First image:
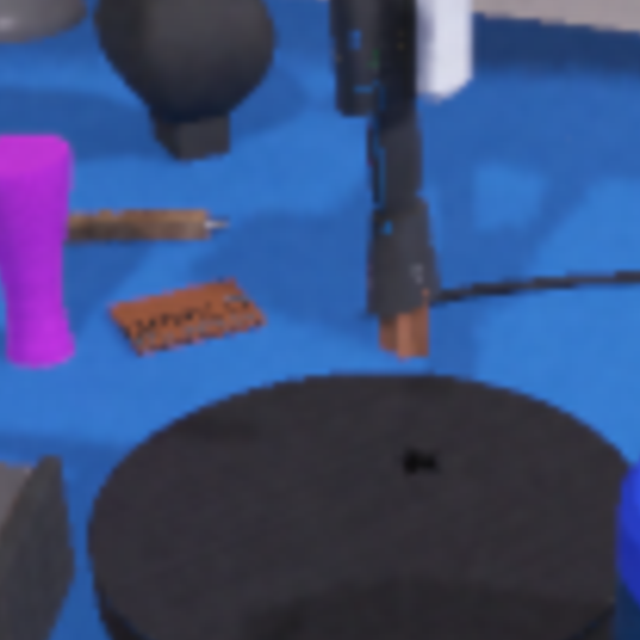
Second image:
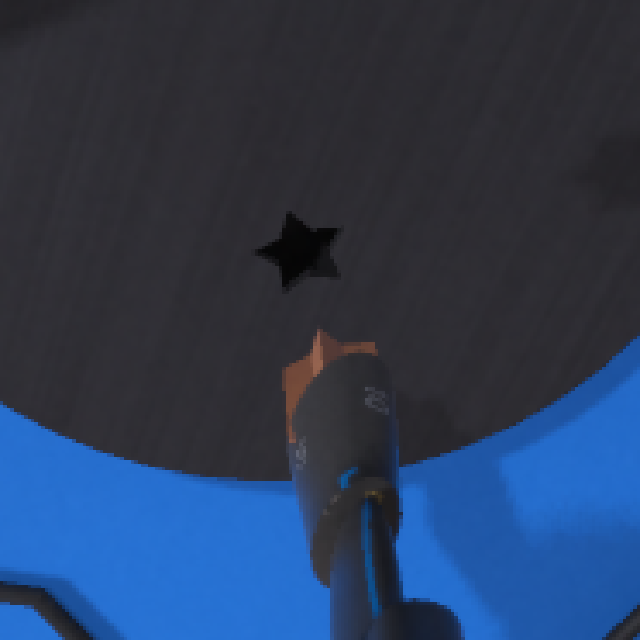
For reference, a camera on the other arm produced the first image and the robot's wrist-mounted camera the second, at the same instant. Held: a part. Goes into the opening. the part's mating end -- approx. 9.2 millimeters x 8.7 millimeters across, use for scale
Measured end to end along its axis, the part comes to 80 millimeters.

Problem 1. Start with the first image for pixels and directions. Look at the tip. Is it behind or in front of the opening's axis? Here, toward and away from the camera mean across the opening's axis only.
behind
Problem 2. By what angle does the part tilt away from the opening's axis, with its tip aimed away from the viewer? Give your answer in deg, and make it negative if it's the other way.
+3.8
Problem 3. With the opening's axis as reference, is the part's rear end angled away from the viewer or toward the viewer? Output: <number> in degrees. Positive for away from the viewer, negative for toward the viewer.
-3.8
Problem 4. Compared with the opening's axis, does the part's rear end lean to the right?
no
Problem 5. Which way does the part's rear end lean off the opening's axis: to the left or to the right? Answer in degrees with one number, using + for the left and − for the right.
+1.7
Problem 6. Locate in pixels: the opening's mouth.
(417, 460)
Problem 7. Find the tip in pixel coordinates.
(407, 348)
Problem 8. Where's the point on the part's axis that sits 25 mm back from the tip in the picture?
(399, 226)
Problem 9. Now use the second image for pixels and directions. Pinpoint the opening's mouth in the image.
(301, 252)
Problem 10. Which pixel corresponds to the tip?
(333, 367)
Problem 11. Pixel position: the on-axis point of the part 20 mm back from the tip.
(348, 480)
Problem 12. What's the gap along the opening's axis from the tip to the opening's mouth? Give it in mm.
23.4 mm
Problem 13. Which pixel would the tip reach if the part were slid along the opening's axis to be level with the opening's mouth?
(315, 251)
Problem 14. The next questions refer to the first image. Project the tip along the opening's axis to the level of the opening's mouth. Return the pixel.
(410, 458)
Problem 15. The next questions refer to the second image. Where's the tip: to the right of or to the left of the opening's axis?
right
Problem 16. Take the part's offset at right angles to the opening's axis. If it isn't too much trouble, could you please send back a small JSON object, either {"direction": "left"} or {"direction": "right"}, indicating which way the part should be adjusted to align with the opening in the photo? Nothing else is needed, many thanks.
{"direction": "left"}
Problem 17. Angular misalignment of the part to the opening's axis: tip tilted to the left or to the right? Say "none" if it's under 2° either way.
none
